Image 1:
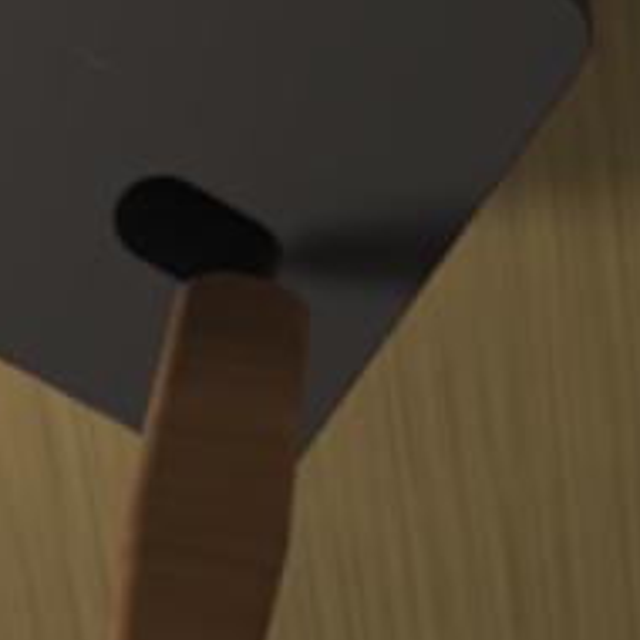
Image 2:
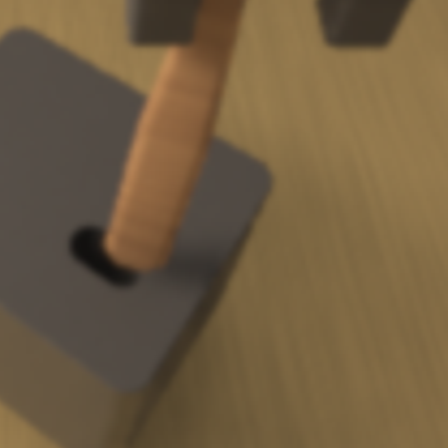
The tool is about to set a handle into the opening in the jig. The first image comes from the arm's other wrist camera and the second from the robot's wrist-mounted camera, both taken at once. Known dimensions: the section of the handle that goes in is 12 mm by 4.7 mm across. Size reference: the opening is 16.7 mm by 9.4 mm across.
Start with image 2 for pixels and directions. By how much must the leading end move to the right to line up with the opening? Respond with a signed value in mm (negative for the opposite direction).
-5.4
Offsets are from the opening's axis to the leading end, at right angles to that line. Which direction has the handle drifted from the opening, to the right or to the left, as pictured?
It has drifted to the right.
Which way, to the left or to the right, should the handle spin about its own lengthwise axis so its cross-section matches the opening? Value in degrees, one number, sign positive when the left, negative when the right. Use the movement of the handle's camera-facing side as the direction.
19
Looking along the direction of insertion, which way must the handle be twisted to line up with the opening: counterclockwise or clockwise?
clockwise
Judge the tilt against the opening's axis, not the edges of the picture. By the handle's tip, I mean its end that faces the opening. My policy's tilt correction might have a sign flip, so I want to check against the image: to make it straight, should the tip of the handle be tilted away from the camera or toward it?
The tip should be tilted away from the camera.
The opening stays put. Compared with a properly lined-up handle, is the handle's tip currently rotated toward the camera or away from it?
The tip is rotated 6° toward the camera.
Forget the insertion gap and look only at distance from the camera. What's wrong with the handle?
Too close to the camera.
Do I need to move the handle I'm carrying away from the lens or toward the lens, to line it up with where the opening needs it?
I need to move it away from the lens.
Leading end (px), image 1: [247, 291]
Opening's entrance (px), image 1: [199, 240]
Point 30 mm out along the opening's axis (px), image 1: [143, 414]
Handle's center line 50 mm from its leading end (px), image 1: [197, 582]
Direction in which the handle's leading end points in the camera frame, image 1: [-0.09, -0.25, 0.96]
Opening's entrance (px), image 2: [106, 255]
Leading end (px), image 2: [133, 261]
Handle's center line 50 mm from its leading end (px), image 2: [185, 102]
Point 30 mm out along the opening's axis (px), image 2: [121, 183]
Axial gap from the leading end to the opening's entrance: 4.4 mm
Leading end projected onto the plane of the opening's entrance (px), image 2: [130, 270]
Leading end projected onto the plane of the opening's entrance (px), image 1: [253, 268]
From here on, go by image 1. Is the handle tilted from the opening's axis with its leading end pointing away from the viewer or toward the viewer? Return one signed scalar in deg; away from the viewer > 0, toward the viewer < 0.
6
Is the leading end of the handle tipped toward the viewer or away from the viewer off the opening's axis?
Away
